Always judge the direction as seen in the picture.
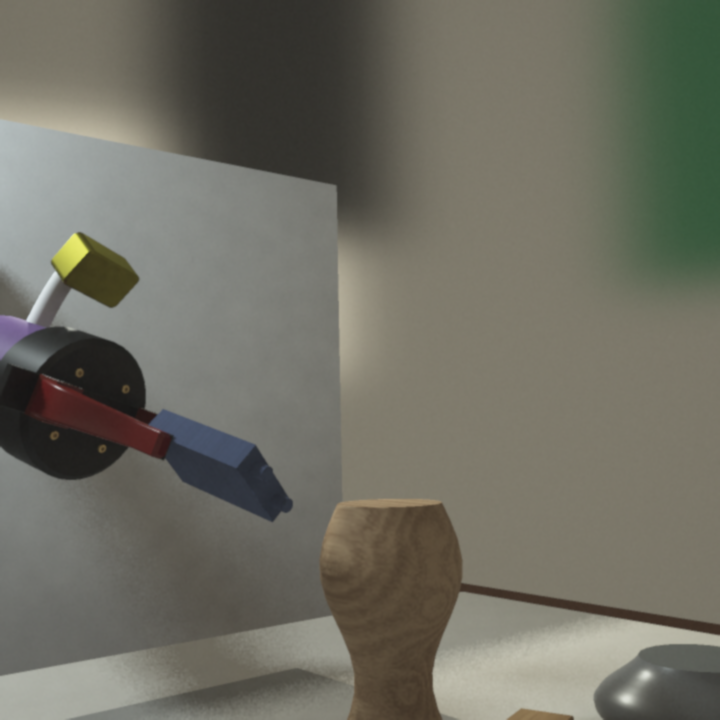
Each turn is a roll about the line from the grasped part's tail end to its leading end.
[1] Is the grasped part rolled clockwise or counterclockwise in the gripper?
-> clockwise
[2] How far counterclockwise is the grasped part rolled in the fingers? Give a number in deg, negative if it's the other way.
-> -28
